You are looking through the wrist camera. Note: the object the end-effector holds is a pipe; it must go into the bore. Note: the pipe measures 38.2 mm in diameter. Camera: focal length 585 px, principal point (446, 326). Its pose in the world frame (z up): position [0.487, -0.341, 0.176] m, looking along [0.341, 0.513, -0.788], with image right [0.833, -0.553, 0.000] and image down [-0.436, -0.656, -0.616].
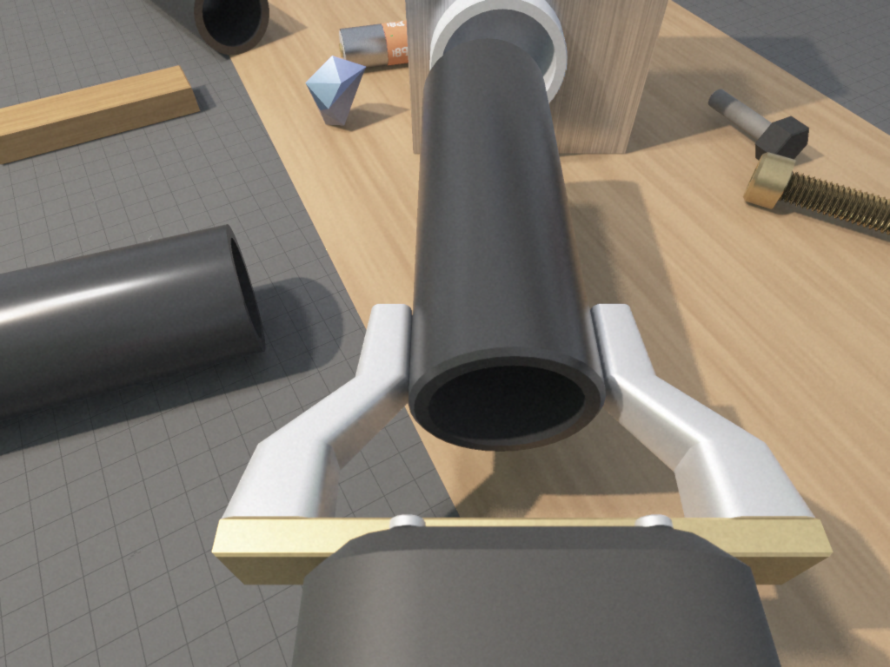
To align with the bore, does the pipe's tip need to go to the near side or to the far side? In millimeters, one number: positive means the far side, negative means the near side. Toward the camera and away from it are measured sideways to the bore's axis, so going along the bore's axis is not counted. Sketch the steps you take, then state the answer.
Tip at (483, 100), bore at (498, 68)
Gap along the axis ≈ 28.6 mm
Pushed straight in, it lands at (480, 54)
Its miss has a component of 17.1 px to the near side
Scale that way ≈ 2.8 px/mm
Offset = 17.1 / 2.8 = 6.1 mm
Final answer: 6.1
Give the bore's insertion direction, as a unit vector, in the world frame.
[0.55, 0.83, 0.00]
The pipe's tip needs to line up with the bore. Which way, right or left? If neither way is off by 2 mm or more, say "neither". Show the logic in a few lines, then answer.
Tip at (483, 100), bore at (498, 68)
Gap along the axis ≈ 28.6 mm
Pushed straight in, it lands at (480, 54)
Its miss has a component of 16.3 px left
Scale that way ≈ 2.92 px/mm
Offset = 16.3 / 2.92 = 5.6 mm
Final answer: Right
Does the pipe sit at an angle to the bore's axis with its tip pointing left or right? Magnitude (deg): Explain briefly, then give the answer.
Tip at (483, 100)
50 mm back along its center line: (491, 205)
If it were straight, that would be at (491, 206)
The difference has a component of 0.2 px right
At about 3.88 px/mm, that's 0.2 / 3.88 = 0.1 mm
Its back end leans asin(0.1 / 50) = 0° that way
Final answer: 0 deg
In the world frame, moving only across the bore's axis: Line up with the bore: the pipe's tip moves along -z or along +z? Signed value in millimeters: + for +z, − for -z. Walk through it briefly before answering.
Move right ≈ 5.6 mm, along [0.82, -0.55, 0.14]
Move to the far side ≈ 6.1 mm, along [0.12, -0.08, -0.99]
z: 5.6 × 0.14 + 6.1 × -0.99 = -5.3 mm
Final answer: -5.3
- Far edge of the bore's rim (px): (502, 119)
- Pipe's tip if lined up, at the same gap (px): (503, 115)
